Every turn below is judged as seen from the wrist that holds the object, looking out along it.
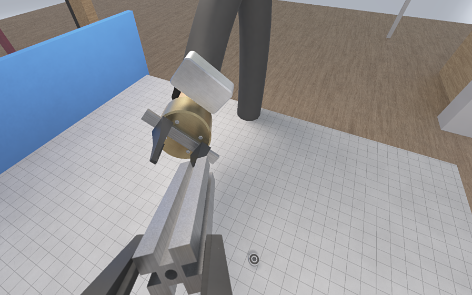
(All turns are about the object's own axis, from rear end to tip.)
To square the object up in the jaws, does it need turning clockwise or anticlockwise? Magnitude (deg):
clockwise, 17 deg

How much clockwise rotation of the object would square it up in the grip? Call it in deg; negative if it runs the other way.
17

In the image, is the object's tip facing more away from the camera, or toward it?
away
